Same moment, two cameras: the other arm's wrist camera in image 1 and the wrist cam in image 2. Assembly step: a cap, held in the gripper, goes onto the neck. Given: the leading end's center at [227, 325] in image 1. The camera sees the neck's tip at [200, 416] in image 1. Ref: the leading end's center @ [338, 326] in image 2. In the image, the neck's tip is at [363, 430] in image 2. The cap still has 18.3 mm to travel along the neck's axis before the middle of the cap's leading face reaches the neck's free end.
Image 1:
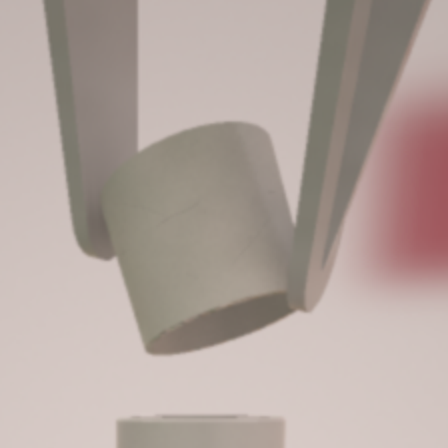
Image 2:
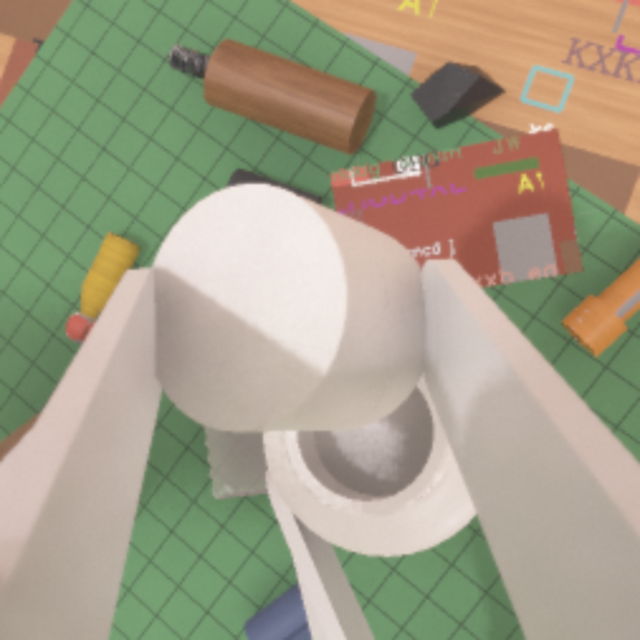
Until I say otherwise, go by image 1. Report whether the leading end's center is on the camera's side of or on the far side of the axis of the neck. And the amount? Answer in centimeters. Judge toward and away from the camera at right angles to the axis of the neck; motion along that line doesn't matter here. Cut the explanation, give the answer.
far side, 1.71 cm
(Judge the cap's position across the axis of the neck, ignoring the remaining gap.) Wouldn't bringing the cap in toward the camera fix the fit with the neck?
Yes
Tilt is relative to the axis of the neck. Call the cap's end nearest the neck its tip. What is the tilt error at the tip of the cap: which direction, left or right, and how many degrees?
Right, 17°
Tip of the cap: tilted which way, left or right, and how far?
17° to the right
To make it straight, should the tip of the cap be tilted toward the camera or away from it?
The tip should be tilted 6° away from the camera.
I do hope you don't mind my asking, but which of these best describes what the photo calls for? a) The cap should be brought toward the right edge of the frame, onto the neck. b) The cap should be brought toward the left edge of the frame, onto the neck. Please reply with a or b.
b
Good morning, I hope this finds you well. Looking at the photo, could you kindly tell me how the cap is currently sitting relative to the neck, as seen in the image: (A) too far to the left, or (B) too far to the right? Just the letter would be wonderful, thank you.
B
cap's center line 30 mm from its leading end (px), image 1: [185, 178]
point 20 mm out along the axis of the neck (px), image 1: [200, 305]
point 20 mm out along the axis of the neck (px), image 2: [344, 428]
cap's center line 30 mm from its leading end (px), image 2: [237, 305]
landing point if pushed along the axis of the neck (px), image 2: [356, 338]
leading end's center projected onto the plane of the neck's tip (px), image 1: [226, 415]
